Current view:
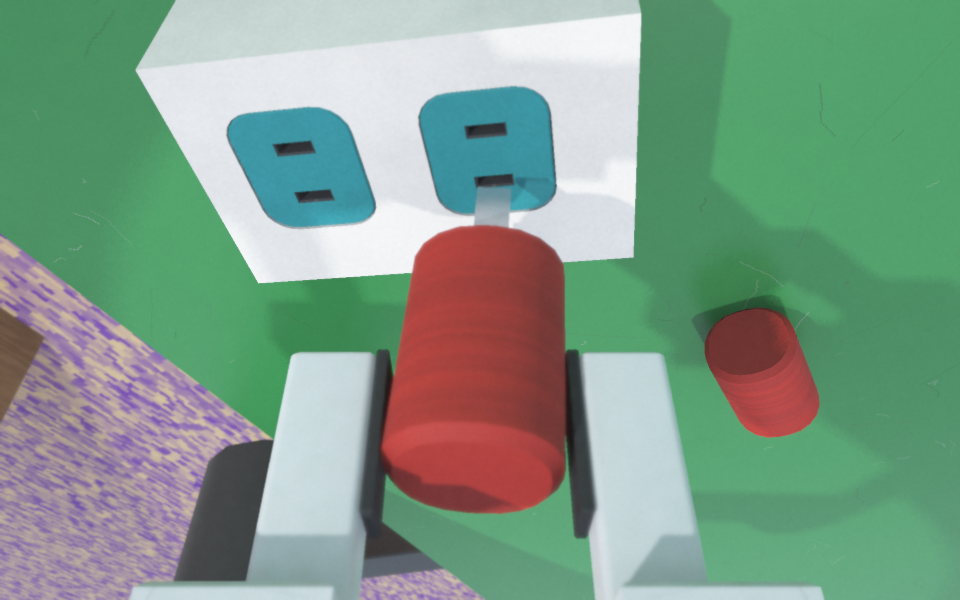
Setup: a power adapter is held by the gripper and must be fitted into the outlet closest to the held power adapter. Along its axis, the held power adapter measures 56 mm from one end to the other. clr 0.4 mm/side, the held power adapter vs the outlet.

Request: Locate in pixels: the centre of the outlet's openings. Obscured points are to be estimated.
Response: (490, 156)

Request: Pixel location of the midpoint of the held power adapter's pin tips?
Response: (494, 213)

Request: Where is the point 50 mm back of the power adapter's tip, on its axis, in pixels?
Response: (474, 444)

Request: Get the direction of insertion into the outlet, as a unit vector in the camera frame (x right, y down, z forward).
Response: [0.03, -0.77, 0.63]

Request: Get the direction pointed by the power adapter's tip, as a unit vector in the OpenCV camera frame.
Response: [0.07, -0.77, 0.63]

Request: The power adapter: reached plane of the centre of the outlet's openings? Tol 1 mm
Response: no

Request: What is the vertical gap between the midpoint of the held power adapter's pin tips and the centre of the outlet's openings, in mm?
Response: 9.7 mm

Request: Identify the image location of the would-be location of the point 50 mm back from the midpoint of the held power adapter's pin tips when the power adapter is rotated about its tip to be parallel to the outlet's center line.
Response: (486, 444)

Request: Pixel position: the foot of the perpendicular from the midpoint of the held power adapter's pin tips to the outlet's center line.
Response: (489, 190)

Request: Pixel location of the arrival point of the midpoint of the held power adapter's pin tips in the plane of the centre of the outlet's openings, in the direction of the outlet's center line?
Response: (495, 180)

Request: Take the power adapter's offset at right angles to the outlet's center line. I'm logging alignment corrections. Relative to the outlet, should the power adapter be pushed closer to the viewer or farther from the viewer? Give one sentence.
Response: It should be pushed closer to the viewer.

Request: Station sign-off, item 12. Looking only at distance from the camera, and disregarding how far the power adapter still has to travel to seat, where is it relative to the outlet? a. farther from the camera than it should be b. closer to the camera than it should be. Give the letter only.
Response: a

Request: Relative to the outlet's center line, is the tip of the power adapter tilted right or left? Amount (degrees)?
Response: right, 2 deg

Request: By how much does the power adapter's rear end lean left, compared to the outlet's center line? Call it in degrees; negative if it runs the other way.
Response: 2

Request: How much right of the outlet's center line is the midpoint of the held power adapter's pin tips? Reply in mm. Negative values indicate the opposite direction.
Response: 1.1

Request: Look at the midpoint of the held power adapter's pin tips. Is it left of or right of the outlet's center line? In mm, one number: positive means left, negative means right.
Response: -1.1

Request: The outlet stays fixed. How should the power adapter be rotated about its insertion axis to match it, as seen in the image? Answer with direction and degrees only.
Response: counterclockwise 8 degrees

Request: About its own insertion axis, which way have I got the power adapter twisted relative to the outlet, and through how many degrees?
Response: Clockwise, through 8 degrees.
